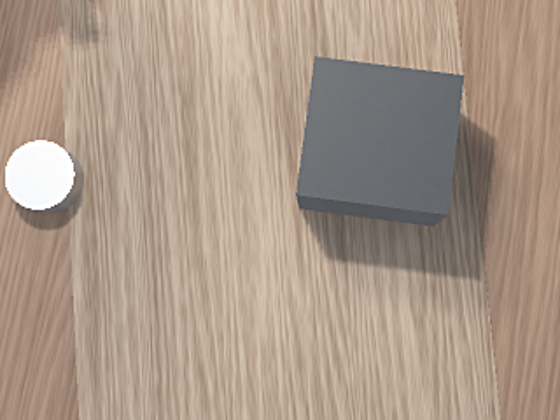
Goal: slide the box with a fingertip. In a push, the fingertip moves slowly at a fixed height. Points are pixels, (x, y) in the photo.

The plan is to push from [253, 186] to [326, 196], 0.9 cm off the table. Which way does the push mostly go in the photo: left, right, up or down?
right

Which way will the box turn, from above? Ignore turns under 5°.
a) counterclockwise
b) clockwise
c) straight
a
